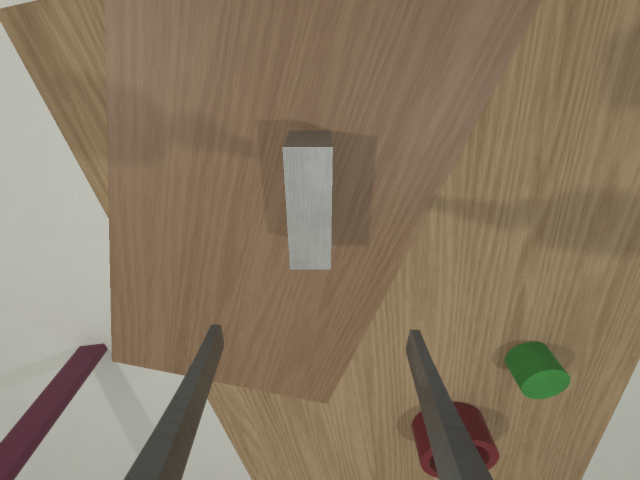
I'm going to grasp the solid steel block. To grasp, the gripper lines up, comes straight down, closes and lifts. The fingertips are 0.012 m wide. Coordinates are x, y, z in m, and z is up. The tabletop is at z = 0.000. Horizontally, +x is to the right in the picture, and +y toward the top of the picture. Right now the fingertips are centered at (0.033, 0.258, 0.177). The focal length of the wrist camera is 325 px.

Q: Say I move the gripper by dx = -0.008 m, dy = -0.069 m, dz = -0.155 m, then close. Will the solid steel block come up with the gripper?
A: No.

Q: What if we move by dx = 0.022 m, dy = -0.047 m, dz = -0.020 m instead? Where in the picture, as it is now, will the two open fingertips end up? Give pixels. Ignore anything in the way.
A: (289, 369) and (428, 373)

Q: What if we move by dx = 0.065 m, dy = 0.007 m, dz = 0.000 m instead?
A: (393, 321) and (584, 326)

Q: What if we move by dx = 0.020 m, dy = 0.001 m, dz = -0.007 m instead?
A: (277, 318) and (454, 322)

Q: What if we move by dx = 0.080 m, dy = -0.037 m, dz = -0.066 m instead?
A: (390, 296) and (505, 299)
